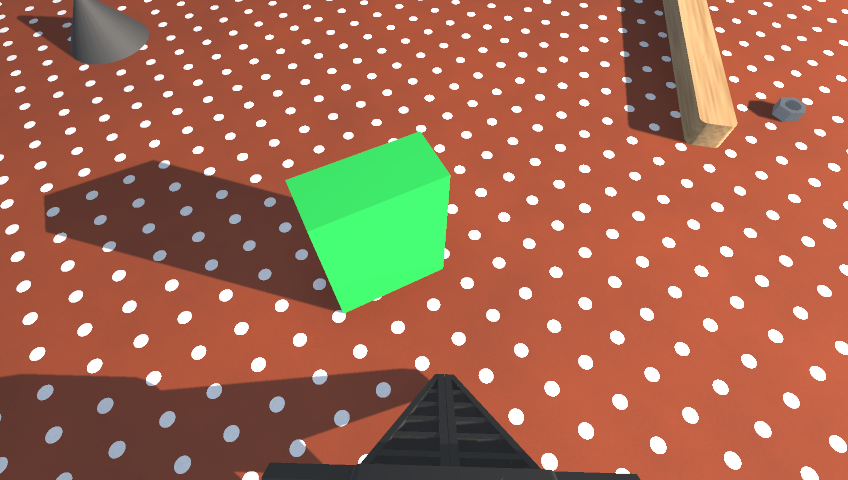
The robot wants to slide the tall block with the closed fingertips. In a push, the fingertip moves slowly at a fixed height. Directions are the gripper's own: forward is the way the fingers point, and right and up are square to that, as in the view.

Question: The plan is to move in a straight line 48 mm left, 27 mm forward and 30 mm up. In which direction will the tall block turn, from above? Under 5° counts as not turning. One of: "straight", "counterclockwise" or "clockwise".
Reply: clockwise

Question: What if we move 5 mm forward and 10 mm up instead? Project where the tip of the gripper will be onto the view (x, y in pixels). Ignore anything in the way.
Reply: (444, 353)
